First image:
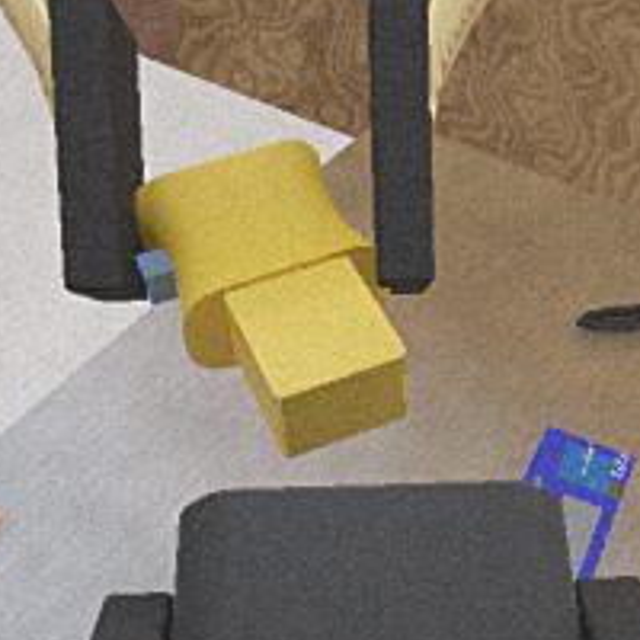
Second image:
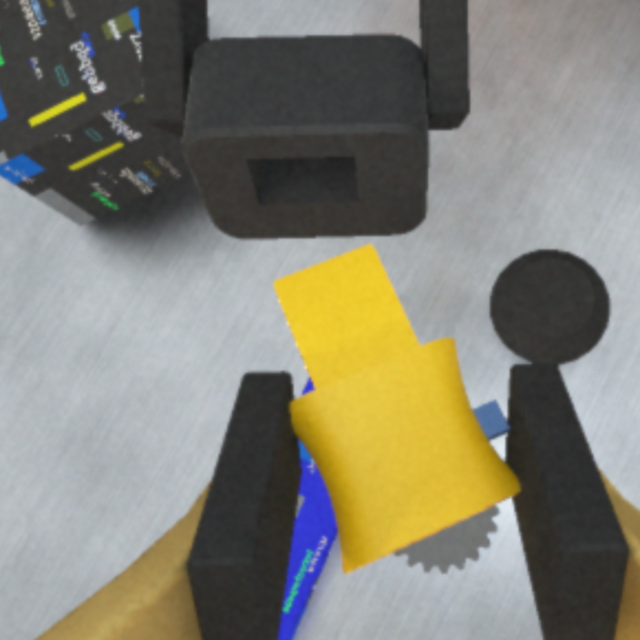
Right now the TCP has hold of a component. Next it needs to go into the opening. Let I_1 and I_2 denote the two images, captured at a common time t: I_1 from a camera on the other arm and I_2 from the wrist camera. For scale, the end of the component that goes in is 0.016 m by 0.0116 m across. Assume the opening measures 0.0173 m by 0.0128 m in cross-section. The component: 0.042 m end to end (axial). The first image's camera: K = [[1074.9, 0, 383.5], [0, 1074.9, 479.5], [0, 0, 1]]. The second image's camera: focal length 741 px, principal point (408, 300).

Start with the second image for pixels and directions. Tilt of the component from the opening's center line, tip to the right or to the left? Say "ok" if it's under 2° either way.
Left

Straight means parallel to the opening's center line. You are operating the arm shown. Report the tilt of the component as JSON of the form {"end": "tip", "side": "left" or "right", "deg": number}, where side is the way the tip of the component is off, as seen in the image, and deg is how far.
{"end": "tip", "side": "left", "deg": 22}

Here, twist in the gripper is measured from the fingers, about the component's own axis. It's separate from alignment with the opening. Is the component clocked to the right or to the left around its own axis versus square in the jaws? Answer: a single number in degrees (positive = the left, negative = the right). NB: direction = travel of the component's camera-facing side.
-1

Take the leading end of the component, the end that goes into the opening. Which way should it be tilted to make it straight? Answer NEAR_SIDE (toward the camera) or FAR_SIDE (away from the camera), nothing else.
FAR_SIDE
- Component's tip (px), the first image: (345, 408)
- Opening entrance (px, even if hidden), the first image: (381, 539)
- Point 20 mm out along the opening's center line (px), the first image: (375, 387)
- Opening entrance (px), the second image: (305, 181)
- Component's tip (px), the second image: (325, 276)
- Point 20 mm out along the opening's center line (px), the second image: (301, 288)
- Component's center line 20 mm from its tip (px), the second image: (375, 390)
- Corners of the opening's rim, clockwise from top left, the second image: (245, 159), (354, 156), (359, 202), (259, 204)
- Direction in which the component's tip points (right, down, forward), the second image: [-0.41, -0.86, 0.31]
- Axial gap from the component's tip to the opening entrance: 17.6 mm
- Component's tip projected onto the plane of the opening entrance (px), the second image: (326, 183)
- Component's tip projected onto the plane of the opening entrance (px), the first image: (349, 543)

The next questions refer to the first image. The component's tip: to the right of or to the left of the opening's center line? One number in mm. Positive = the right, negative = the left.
-3.5
